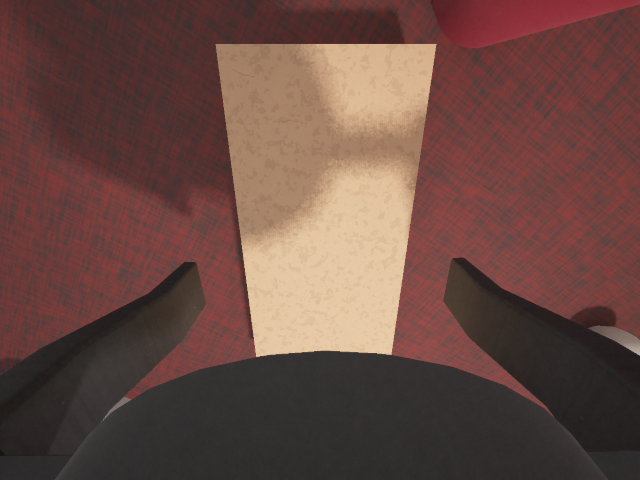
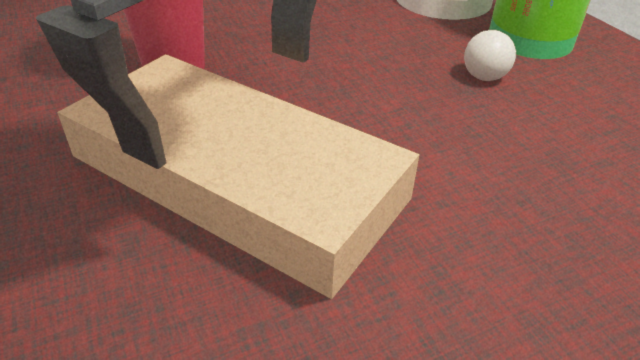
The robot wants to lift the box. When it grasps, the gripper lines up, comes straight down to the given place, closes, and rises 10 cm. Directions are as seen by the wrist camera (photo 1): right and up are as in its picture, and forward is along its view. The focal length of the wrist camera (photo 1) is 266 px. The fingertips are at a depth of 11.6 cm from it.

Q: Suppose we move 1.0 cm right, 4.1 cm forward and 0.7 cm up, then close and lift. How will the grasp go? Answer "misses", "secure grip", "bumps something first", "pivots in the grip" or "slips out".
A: secure grip

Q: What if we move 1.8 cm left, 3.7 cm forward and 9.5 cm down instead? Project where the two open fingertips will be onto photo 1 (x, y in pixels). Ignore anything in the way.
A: [199, 439] and [385, 437]

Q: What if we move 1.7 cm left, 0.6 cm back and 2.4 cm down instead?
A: [155, 344] and [413, 341]

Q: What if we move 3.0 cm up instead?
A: [201, 217] and [447, 212]

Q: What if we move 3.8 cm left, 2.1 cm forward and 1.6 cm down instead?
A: [145, 308] and [353, 306]

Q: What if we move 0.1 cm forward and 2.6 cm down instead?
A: [202, 344] and [446, 341]

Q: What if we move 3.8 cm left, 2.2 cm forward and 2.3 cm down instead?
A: [147, 320] and [352, 318]

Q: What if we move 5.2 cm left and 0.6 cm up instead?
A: [83, 271] and [327, 267]

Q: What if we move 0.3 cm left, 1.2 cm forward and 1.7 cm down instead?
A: [207, 316] and [429, 313]
